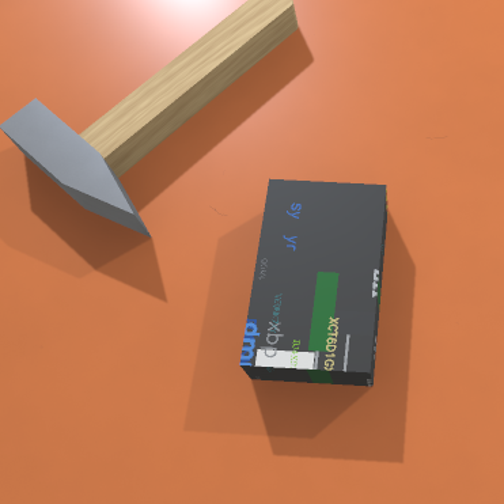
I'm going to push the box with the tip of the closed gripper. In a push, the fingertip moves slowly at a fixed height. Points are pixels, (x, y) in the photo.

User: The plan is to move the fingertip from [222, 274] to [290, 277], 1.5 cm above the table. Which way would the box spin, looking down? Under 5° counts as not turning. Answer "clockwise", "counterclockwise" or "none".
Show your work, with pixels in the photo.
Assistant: In the photo, it goes mostly right.
The center of mass is at [319, 280].
The push's line passes through the center of mass.
Pushing right, through the center of mass, slides it with almost no turn.
Answer: none
